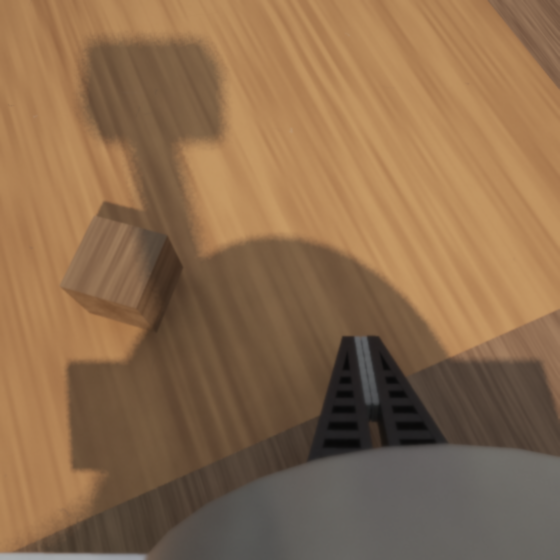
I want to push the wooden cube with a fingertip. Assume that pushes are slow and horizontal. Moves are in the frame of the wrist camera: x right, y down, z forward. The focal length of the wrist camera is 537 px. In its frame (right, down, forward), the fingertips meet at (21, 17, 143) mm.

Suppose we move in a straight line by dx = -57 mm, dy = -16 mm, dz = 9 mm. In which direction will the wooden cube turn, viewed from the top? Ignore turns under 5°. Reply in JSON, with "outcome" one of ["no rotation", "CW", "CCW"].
{"outcome": "no rotation"}

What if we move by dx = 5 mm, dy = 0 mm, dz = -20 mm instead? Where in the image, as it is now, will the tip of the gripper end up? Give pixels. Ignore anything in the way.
(394, 355)
